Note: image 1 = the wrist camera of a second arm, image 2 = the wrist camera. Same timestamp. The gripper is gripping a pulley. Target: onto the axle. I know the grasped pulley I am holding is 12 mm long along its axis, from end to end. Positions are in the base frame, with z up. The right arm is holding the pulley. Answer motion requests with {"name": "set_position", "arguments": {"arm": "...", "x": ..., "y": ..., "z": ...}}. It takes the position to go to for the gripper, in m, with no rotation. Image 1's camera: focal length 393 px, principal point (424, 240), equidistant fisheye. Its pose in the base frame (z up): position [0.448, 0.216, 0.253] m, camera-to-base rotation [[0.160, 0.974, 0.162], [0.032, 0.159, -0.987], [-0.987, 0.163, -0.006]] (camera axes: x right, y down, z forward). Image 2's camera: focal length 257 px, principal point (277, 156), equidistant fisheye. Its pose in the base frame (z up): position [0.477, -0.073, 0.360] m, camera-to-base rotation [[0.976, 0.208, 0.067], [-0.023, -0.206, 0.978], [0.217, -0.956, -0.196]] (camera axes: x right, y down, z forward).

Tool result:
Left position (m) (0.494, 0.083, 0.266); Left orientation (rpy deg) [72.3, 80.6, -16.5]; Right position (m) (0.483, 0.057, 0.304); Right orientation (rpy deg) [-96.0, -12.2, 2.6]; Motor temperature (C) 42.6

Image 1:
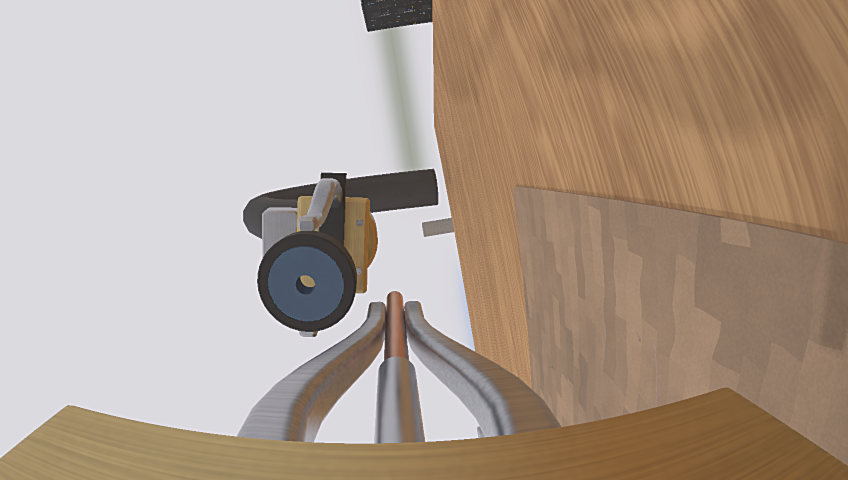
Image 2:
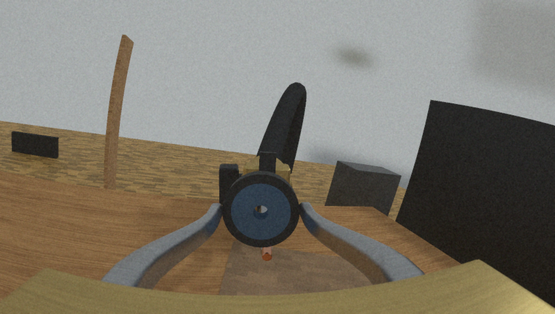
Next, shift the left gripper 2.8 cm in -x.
{"name": "set_position", "arguments": {"arm": "left", "x": 0.466, "y": 0.083, "z": 0.266}}

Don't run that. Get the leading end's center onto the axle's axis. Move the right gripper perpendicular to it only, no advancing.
{"name": "set_position", "arguments": {"arm": "right", "x": 0.494, "y": 0.055, "z": 0.269}}
